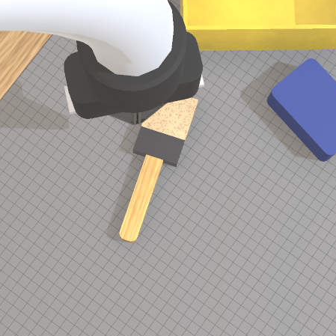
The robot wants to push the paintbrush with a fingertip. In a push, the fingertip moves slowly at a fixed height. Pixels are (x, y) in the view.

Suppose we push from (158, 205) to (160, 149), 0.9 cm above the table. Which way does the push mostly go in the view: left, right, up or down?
up

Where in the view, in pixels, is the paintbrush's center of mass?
(156, 153)

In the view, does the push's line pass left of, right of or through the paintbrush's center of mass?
Through it

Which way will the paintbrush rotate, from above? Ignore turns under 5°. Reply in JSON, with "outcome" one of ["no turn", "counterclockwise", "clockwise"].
{"outcome": "no turn"}
